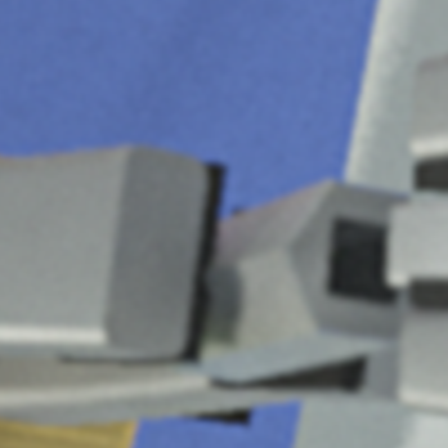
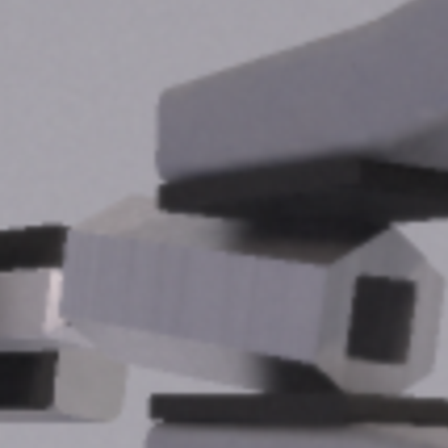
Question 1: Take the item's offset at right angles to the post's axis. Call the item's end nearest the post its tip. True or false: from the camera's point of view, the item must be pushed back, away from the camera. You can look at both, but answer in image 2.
False
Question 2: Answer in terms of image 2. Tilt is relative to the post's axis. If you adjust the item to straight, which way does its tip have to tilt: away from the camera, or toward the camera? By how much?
Away from the camera, 3.6 degrees
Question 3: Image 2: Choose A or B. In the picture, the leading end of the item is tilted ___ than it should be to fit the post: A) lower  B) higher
B
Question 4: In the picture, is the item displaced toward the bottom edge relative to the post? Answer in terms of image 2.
No
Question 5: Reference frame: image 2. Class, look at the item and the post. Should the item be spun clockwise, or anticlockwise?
clockwise
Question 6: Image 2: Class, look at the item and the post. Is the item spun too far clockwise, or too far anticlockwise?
anticlockwise
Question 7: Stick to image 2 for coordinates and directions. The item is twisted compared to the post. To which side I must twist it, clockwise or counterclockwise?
Clockwise
